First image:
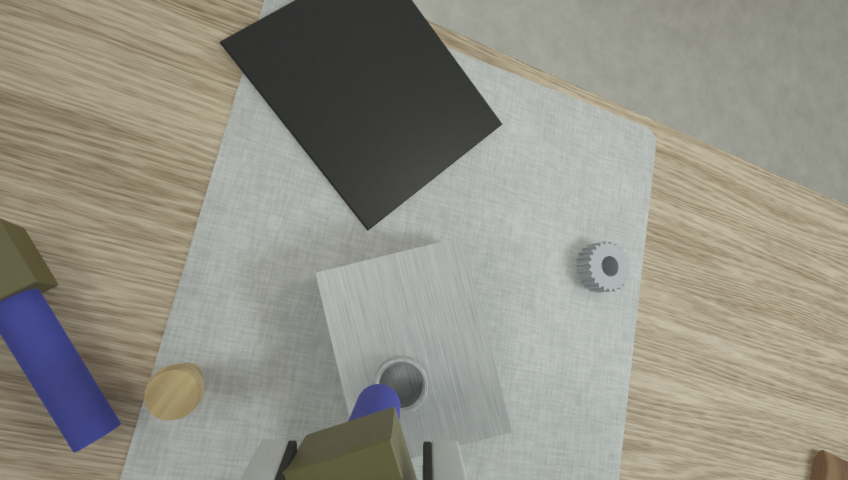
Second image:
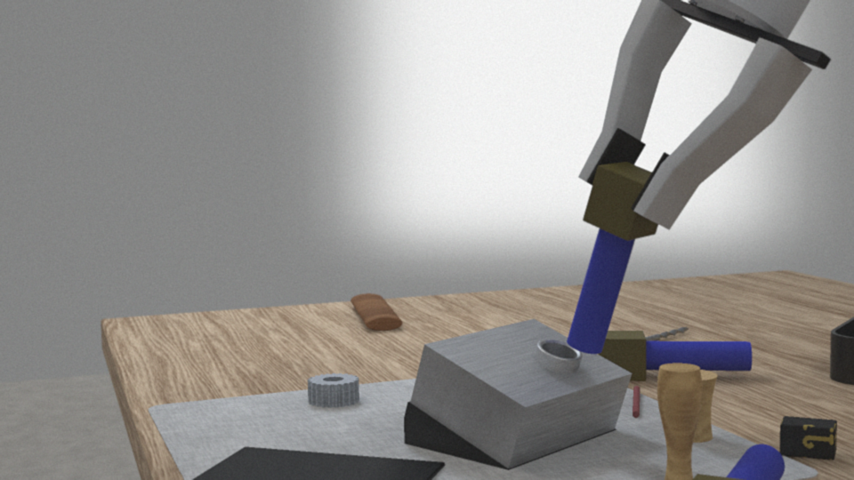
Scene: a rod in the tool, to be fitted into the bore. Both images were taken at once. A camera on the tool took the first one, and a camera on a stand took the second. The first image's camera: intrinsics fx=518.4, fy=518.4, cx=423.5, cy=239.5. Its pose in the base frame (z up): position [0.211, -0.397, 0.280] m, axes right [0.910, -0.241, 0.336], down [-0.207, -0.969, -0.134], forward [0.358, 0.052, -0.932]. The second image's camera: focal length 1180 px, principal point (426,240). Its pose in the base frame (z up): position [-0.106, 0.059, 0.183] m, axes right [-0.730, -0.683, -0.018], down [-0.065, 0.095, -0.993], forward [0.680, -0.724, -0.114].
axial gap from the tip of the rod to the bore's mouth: 6.7 mm
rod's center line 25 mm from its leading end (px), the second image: (596,303)
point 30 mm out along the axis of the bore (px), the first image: (399,403)
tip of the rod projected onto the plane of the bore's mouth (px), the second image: (581,356)

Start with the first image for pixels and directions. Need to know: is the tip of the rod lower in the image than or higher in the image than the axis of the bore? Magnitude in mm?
7.2 mm lower

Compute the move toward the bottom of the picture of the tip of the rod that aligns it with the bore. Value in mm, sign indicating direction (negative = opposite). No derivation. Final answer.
-7.2
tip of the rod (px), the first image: (378,406)
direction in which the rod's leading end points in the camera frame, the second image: [-0.22, 0.92, 0.33]

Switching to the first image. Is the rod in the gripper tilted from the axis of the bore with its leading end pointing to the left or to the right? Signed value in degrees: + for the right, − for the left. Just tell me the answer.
0
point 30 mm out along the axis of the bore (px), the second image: (574,299)
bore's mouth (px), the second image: (560,349)
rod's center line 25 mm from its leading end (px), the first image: (374,423)

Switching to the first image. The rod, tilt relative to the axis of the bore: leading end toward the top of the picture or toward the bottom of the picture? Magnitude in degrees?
0°
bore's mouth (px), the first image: (400,386)
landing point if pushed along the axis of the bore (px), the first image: (379,402)

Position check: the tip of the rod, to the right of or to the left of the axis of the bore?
left

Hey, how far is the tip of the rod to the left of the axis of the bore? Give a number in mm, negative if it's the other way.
9.6
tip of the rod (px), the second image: (584,345)

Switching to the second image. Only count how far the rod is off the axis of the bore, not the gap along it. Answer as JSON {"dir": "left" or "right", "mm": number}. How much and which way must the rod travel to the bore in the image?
{"dir": "left", "mm": 11.9}

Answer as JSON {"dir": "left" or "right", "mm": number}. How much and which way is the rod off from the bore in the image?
{"dir": "right", "mm": 11.9}
